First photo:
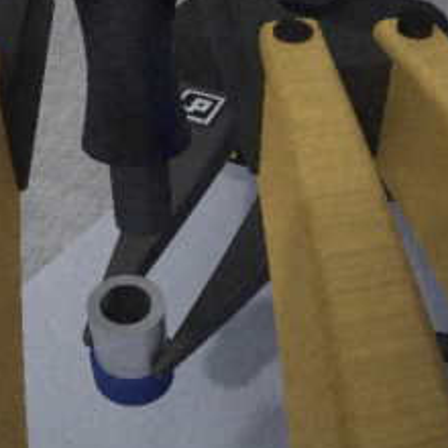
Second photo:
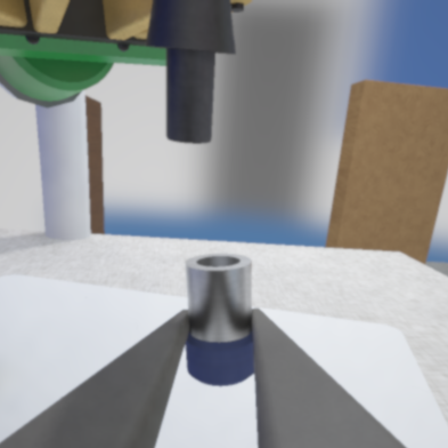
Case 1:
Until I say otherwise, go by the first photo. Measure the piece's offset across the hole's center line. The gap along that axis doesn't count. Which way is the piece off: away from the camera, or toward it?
toward

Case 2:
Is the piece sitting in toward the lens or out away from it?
in

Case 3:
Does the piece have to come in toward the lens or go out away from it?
out

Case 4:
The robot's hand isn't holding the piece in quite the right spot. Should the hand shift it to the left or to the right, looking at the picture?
It should shift it to the left.

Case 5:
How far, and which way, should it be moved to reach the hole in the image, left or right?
5.3 mm left

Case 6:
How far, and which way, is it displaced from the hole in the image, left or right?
5.3 mm right

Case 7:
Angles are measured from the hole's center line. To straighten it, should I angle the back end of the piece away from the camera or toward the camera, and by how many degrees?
Toward the camera, 10.0 degrees
